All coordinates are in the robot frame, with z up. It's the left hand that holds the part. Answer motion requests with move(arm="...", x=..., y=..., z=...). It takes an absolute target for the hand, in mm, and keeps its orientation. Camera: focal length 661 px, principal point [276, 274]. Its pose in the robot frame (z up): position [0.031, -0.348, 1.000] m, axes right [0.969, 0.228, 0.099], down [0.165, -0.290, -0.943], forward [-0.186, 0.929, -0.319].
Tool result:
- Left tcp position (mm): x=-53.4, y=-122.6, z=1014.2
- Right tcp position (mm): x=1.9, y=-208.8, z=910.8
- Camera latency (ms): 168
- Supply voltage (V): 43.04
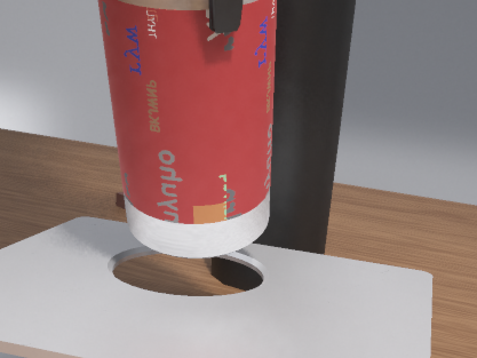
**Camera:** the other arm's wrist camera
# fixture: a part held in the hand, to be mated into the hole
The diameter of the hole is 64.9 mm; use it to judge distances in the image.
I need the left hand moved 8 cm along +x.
move(arm="left", x=26.6, y=-122.6, z=1014.2)
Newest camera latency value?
168 ms
